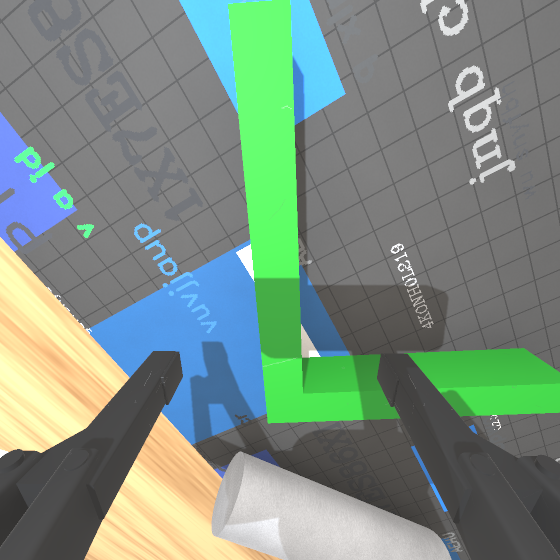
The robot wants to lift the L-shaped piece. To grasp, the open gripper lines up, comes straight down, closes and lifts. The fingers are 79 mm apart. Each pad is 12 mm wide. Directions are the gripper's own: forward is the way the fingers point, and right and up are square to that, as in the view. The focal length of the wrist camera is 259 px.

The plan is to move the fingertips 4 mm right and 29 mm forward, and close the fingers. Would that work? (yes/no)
yes

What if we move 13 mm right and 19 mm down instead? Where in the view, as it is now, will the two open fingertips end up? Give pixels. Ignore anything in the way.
(218, 401) and (403, 403)

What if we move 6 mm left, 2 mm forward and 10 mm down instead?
(171, 380) and (358, 382)

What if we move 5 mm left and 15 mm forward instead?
(182, 343) and (356, 344)
